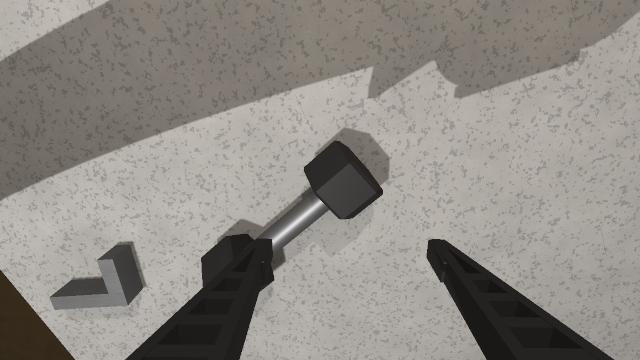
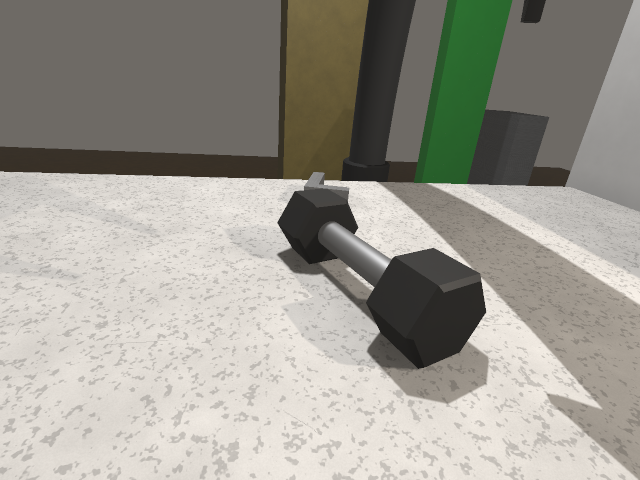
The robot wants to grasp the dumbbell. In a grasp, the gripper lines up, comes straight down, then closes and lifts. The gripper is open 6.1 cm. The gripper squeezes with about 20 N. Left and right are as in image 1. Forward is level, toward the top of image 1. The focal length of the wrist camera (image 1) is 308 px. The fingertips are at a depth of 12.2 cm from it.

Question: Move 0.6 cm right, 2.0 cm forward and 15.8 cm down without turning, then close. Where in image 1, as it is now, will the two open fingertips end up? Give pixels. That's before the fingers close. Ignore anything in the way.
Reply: [307, 132] and [378, 132]

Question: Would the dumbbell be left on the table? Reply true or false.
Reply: true
